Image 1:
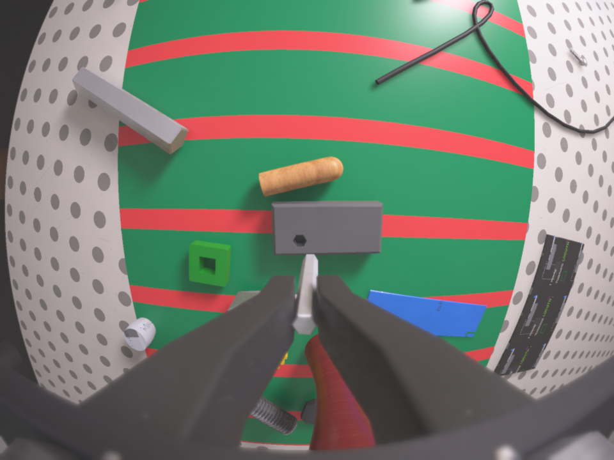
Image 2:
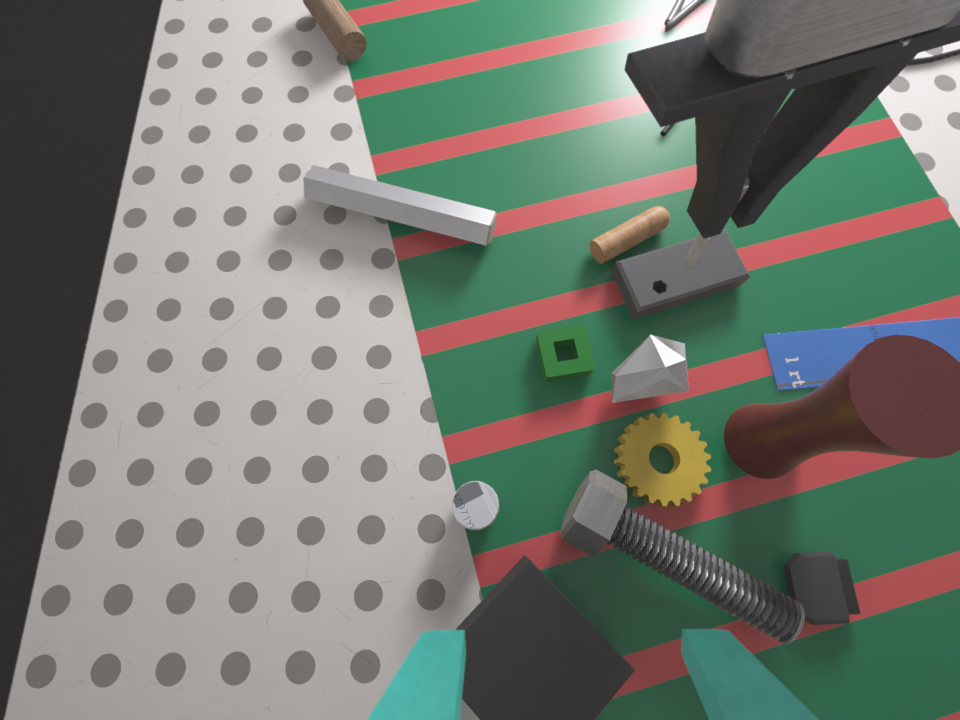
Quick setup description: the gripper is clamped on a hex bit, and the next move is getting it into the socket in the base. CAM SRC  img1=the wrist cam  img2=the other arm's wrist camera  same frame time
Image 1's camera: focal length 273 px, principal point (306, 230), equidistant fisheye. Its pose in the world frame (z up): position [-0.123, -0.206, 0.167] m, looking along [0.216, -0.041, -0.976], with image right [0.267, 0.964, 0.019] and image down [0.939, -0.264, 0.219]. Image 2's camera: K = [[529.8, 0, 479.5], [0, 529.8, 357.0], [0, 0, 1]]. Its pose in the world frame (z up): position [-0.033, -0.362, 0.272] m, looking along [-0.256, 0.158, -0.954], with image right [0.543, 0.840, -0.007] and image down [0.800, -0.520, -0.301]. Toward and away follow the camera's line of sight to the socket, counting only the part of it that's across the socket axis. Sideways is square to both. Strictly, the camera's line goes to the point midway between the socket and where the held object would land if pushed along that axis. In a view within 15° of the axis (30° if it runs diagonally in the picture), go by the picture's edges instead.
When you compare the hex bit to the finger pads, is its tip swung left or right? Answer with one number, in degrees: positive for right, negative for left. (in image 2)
+3
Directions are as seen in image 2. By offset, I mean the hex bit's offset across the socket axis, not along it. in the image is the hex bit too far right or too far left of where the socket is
too far right
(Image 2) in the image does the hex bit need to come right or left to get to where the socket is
left
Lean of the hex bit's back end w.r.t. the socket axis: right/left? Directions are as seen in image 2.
Left
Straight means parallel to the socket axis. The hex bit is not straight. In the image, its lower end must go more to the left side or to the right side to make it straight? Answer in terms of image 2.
left
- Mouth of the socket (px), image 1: (299, 241)
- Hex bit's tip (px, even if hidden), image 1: (310, 260)
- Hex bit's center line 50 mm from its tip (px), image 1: (306, 304)
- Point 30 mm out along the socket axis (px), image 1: (299, 257)
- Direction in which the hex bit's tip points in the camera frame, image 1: [0.04, -0.17, 0.98]
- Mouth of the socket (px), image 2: (659, 286)
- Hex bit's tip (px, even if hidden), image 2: (689, 264)
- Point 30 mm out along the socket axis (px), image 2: (679, 260)
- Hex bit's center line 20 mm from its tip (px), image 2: (703, 243)
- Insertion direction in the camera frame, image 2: [0.01, 0.30, 0.95]
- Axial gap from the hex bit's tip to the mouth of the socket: 26.7 mm
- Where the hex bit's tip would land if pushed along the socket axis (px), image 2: (671, 288)
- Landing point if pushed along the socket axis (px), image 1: (308, 245)
